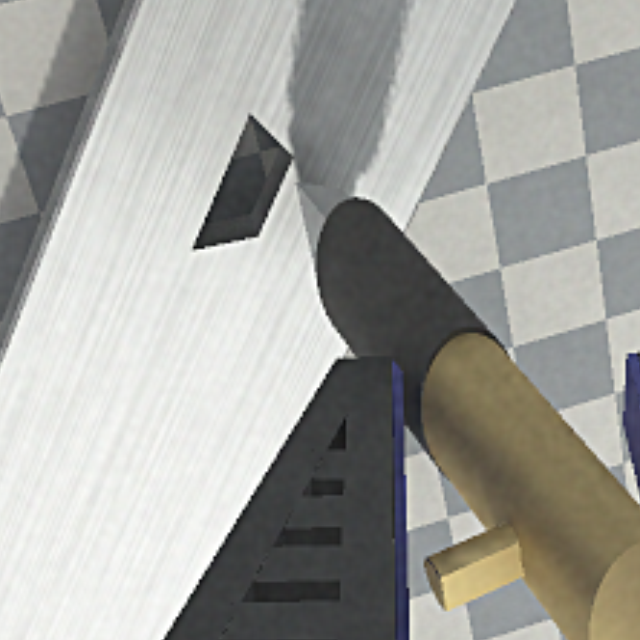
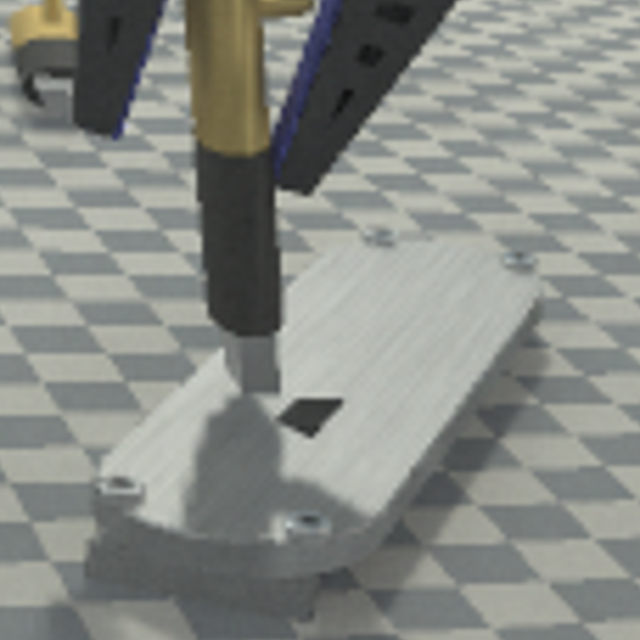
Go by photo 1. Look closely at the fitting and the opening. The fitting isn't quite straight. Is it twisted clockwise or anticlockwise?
anticlockwise
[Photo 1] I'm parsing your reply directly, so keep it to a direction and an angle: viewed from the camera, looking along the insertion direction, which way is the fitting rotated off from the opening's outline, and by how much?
counterclockwise 32.7°
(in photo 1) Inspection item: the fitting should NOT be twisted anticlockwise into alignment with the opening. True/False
True
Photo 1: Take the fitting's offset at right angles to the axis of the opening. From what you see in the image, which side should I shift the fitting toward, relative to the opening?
The left
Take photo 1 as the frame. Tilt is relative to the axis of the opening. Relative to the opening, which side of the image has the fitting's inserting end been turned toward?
Left
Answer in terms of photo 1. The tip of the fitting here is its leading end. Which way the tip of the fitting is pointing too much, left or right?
It points too much to the left.
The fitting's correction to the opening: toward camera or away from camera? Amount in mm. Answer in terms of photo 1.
Toward camera, 4.9 mm.
